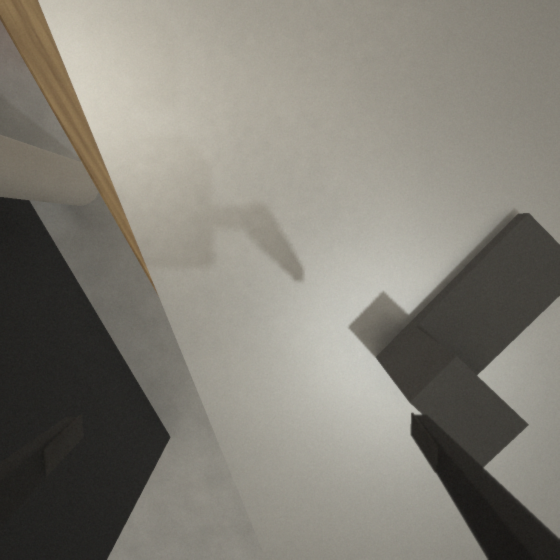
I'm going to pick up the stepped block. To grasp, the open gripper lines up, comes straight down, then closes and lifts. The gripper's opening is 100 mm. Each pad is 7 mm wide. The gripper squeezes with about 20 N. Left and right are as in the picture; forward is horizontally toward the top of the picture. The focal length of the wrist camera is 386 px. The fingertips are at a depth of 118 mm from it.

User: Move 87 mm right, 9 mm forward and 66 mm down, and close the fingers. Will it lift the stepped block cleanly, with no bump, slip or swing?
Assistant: No.
